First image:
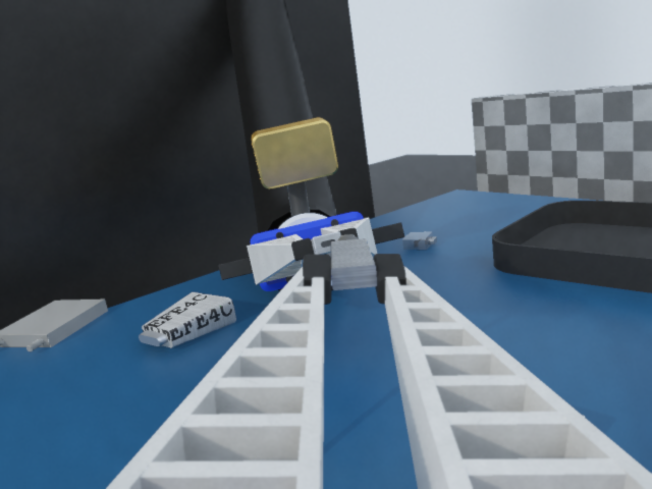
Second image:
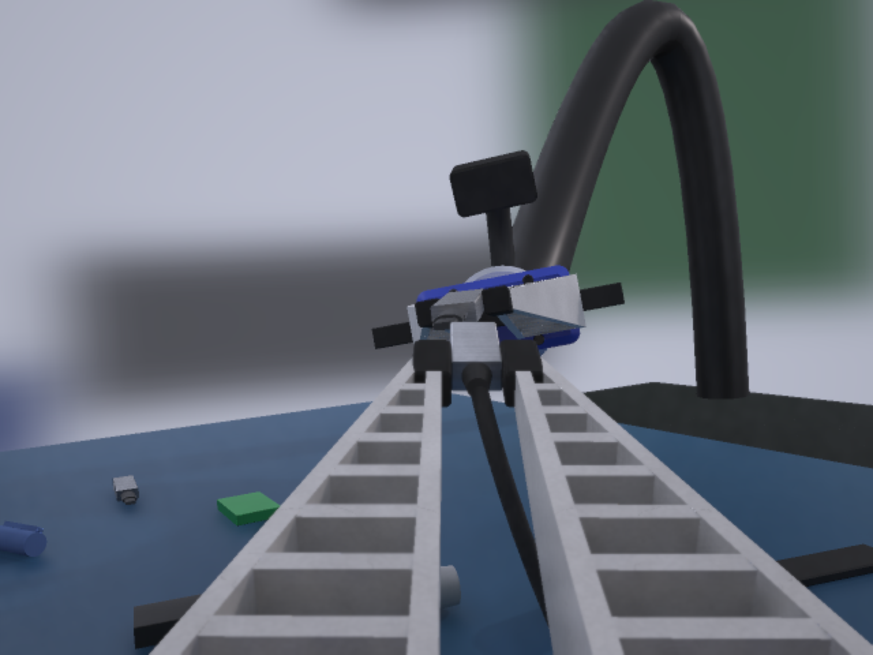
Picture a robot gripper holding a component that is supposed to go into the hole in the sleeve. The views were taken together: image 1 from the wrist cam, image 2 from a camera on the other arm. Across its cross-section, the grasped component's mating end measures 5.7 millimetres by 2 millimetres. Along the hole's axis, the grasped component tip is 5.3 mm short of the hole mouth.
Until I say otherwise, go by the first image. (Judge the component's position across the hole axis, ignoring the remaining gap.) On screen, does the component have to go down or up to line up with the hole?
Down

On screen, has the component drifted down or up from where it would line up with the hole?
Up

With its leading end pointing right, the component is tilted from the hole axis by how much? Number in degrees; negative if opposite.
4

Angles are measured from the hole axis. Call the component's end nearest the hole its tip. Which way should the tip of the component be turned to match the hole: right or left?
Left

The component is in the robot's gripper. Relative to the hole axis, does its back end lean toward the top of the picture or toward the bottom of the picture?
Down

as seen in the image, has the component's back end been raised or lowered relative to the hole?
it's been lowered.

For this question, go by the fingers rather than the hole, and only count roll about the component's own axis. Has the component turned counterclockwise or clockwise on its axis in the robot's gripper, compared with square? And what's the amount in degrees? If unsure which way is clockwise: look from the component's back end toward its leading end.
5 degrees counterclockwise

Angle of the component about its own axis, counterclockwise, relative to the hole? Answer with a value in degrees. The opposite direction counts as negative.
-7
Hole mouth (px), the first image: x=328, y=243
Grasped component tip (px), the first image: x=347, y=237
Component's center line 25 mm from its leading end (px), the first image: x=349, y=251
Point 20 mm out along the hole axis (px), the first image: x=332, y=241
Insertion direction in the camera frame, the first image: [-0.07, 0.04, 1.00]
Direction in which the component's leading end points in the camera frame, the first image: [0.01, -0.19, 0.98]
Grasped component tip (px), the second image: x=444, y=326
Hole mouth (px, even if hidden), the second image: x=472, y=335
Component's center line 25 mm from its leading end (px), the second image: x=455, y=313
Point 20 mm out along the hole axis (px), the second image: x=470, y=308
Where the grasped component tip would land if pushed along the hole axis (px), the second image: x=444, y=333
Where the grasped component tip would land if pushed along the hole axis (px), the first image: x=345, y=238
